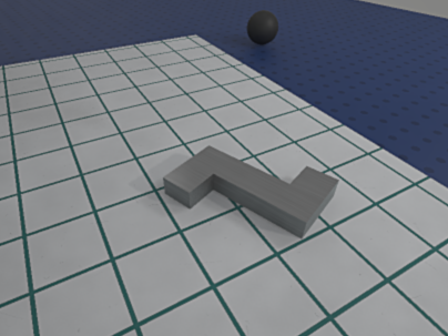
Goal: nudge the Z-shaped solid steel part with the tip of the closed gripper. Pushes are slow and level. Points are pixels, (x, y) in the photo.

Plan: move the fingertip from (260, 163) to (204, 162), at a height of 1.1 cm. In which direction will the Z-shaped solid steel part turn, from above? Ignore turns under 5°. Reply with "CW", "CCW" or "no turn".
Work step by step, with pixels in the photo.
In the photo, it goes mostly left.
The center of mass is at (250, 186).
The push's line passes above the center of mass.
Pushing left, above the center of mass, turns it counterclockwise.
Answer: CCW
